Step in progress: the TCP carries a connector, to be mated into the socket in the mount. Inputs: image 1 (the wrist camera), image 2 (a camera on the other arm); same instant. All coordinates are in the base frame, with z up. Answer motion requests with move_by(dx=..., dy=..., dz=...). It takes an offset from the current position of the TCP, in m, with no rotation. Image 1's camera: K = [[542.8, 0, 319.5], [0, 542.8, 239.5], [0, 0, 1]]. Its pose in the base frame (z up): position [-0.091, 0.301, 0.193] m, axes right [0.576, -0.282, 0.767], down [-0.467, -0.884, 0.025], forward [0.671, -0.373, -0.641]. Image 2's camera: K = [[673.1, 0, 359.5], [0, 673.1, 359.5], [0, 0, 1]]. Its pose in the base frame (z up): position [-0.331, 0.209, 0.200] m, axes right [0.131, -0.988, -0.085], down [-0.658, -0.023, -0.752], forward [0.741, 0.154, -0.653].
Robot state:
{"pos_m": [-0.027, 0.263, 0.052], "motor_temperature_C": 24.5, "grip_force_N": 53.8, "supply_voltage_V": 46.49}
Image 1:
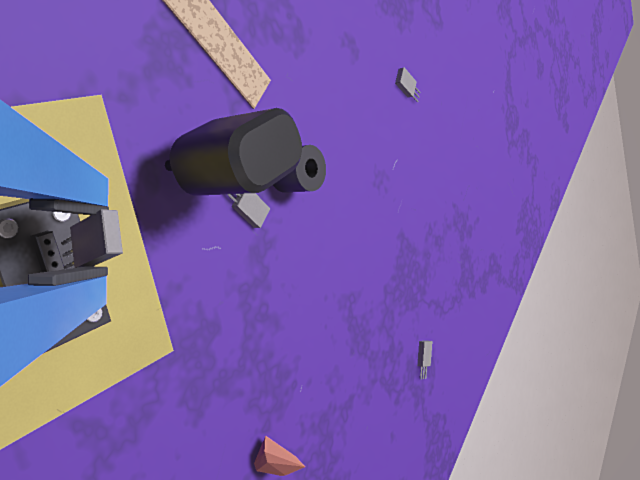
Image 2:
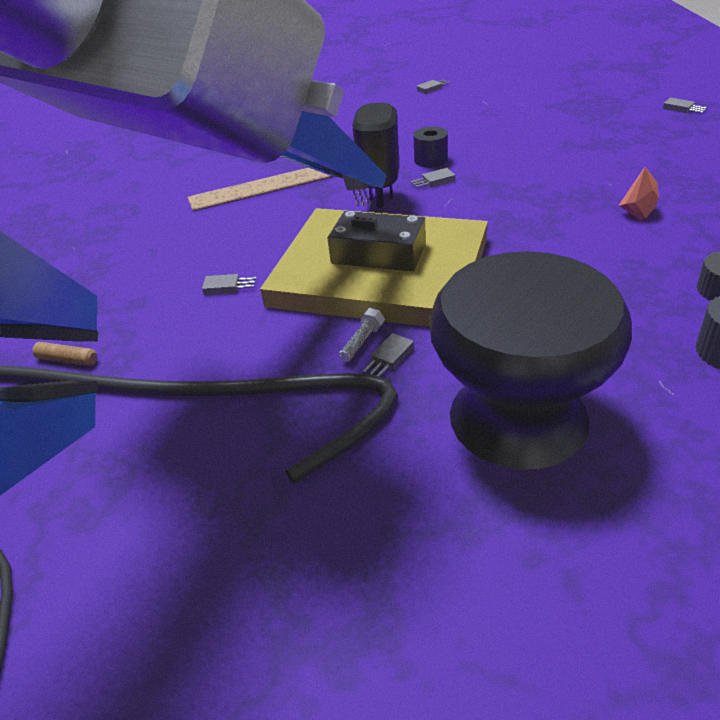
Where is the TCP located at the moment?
[-0.027, 0.263, 0.052]
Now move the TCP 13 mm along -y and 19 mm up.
move_by(dx=0.000, dy=-0.013, dz=0.019)
